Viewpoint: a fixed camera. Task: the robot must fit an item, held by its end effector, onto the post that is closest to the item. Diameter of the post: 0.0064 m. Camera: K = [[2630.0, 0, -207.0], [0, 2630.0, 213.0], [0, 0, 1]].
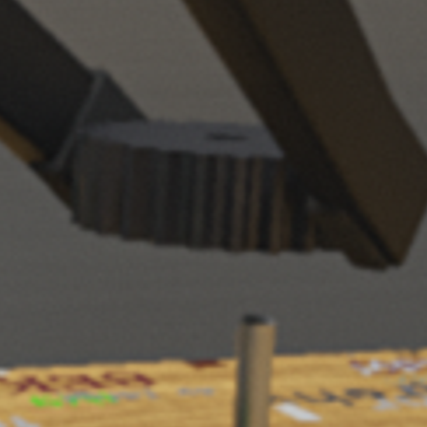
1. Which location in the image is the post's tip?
[256, 313]
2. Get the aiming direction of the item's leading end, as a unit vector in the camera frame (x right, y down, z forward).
[-0.04, 0.99, 0.15]
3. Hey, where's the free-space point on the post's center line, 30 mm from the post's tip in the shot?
[266, 142]
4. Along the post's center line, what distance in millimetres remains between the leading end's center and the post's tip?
13.7 mm
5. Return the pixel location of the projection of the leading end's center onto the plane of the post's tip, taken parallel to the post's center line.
[215, 306]
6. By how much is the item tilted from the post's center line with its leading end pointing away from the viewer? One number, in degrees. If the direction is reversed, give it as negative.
-1
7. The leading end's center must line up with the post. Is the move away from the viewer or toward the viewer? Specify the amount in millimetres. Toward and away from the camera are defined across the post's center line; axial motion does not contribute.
Can't tell exactly from this view: somewhere between 14.0 mm toward and 0.0 mm. A closer look or another angle would help.
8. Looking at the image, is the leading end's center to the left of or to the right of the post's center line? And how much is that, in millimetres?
Left, 7.1 mm
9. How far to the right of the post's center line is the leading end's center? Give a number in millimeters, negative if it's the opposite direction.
-7.1
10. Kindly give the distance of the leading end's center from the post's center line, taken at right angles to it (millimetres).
8.6 mm
